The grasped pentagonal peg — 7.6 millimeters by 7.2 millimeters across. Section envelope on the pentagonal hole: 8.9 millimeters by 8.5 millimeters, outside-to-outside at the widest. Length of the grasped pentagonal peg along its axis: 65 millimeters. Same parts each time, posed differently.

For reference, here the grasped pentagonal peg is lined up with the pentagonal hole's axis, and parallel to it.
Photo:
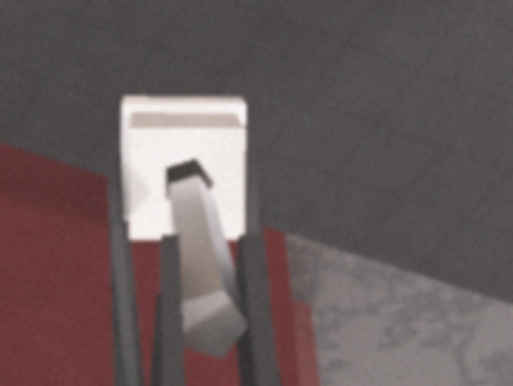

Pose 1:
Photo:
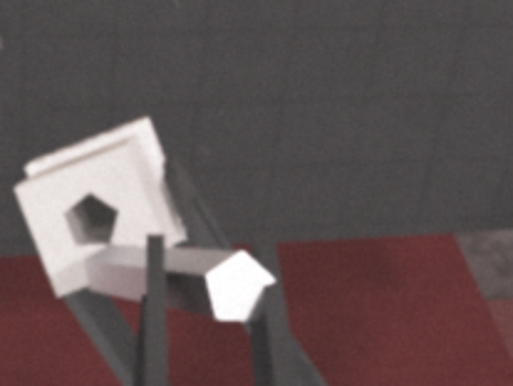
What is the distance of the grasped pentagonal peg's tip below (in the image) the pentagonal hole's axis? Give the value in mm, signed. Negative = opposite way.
+6.9
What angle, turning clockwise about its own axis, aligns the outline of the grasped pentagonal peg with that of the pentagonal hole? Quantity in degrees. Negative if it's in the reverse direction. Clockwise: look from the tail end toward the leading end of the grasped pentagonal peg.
-8.7
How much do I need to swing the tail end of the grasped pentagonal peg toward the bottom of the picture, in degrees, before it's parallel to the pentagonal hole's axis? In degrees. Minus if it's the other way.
+9.5
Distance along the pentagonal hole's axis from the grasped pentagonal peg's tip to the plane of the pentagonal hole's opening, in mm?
Can't tell exactly from nearly end-on: probably 0 to 12 mm. A side view would settle it.
